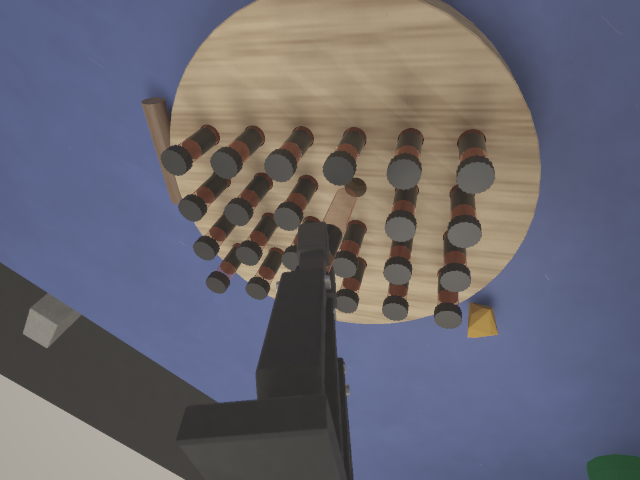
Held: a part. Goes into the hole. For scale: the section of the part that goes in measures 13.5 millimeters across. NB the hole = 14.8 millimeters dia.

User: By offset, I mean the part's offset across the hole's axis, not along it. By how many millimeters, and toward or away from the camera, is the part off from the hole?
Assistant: 4.4 mm toward the camera.

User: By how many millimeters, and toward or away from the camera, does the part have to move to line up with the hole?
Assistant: 4.4 mm away from the camera.

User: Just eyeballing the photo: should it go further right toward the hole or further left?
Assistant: It should go further right.

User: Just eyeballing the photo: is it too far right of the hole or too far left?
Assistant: It's too far left.
